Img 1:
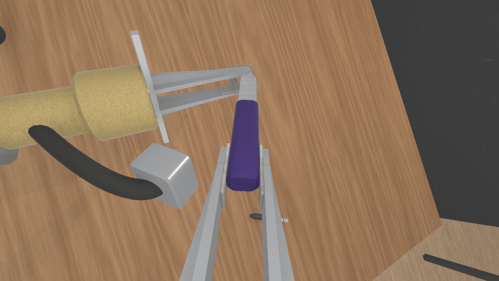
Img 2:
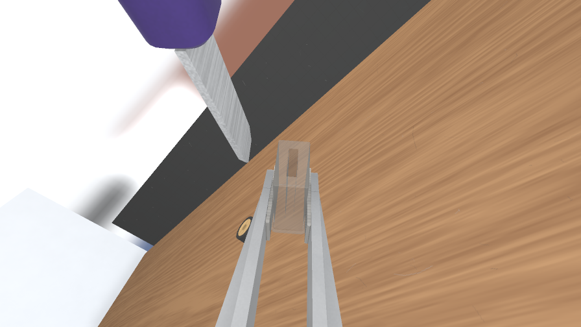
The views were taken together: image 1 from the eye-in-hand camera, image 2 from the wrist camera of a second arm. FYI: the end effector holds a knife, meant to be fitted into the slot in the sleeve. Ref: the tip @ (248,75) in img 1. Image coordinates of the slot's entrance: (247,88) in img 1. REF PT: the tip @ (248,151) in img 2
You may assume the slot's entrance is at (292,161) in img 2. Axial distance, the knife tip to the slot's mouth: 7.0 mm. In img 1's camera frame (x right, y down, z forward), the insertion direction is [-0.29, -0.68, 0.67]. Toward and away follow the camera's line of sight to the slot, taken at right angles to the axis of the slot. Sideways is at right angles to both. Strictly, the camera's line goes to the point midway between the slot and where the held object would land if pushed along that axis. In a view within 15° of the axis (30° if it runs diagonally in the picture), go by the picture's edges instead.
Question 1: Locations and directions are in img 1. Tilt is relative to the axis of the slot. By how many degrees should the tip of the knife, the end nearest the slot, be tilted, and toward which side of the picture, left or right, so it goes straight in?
14° to the left
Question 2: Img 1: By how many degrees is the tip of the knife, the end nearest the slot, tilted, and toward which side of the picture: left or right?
14° to the right
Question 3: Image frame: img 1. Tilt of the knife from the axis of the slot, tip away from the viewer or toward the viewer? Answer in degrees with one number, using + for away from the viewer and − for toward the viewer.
13
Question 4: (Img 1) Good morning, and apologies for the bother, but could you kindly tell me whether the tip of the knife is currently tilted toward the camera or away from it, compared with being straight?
Away
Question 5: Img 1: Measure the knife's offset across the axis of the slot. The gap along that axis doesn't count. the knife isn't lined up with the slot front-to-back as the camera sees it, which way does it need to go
back, away from the camera
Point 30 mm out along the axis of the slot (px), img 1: (256,104)
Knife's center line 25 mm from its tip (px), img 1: (248,86)
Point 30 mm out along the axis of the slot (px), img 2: (296,106)
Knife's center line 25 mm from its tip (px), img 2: (232,118)
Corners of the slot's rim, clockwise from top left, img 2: (289,148), (298,148), (296,176), (286,175)
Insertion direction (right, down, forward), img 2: [-0.03, 0.67, 0.74]
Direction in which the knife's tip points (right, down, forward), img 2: [0.07, 0.40, 0.91]
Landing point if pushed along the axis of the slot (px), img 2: (249,162)
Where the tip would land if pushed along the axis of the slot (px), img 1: (246,72)
